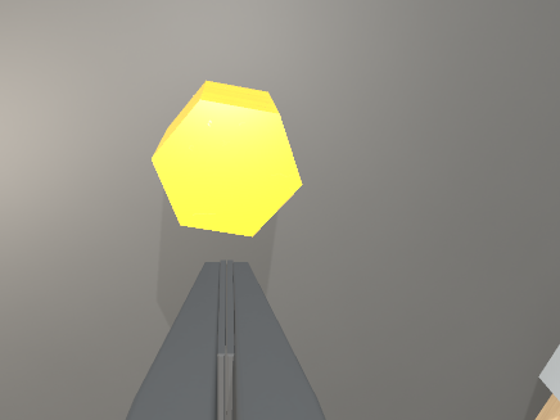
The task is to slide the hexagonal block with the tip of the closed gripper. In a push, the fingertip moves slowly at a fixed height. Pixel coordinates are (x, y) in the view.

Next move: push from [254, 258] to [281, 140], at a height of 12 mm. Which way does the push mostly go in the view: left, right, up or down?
up

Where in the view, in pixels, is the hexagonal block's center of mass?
[227, 153]

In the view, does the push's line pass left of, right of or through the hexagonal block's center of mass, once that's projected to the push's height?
Right of it

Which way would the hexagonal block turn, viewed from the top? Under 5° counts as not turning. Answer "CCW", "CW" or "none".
CCW
